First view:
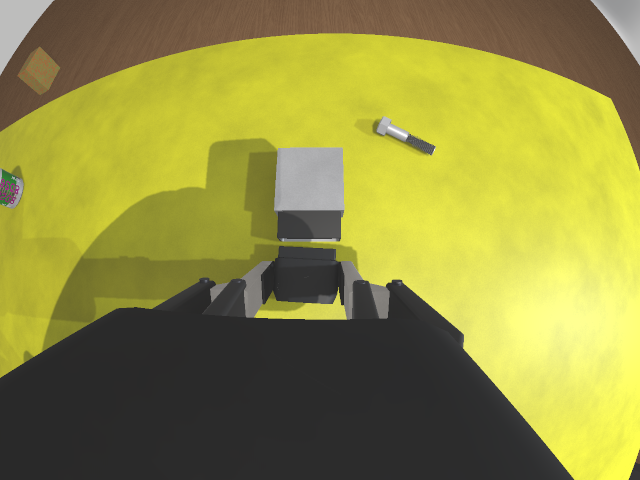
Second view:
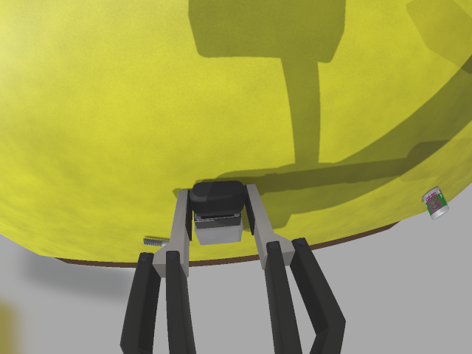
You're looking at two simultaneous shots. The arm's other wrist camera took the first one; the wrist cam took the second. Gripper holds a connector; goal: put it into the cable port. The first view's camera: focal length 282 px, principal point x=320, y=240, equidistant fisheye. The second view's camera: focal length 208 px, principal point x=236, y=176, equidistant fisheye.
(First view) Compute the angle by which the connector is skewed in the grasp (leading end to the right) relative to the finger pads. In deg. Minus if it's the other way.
+3
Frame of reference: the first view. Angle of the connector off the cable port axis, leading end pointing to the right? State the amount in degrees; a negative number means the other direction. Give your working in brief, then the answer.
Leading end at x=307, y=248
30 mm back along its center line: x=304, y=299
If it were straight, that would be at x=307, y=299
The difference has a component of 2.5 px to the left
At about 1.73 px/mm, that's 2.5 / 1.73 = 1.4 mm
Its tail end leans asin(1.4 / 30) = 3° that way, so its leading end points to the right
Answer: +3
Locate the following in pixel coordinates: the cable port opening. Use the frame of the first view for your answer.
x=309, y=239
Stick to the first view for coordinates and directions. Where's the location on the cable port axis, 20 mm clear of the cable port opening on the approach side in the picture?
x=309, y=273
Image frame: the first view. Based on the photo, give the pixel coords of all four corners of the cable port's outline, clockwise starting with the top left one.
x=279, y=238, x=338, y=238, x=337, y=241, x=282, y=241
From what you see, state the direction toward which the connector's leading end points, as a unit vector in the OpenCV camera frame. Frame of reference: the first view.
[0.05, -0.98, 0.19]
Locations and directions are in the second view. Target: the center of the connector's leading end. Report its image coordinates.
x=218, y=210
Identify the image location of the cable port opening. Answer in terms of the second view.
x=217, y=213
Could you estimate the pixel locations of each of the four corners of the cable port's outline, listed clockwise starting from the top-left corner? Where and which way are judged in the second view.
x=195, y=209, x=237, y=206, x=239, y=215, x=195, y=219
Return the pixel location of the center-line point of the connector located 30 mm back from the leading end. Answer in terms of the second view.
x=218, y=189
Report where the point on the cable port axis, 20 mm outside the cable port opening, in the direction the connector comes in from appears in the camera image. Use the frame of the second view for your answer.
x=215, y=200
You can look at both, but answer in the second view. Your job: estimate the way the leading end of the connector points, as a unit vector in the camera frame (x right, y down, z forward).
[-0.08, 0.58, 0.81]
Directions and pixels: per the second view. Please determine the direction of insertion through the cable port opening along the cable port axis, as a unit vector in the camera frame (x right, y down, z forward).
[-0.03, 0.58, 0.82]
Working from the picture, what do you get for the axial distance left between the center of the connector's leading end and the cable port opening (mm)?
5.3 mm
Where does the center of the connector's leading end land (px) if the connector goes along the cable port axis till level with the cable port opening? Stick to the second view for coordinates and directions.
x=218, y=213
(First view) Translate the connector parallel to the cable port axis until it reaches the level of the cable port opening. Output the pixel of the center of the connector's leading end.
x=307, y=239
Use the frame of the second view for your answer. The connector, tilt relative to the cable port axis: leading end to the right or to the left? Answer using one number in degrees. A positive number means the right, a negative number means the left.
-3
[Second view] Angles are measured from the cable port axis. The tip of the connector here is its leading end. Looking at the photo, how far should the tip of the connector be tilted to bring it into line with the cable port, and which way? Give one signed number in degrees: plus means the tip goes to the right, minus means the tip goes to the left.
3°
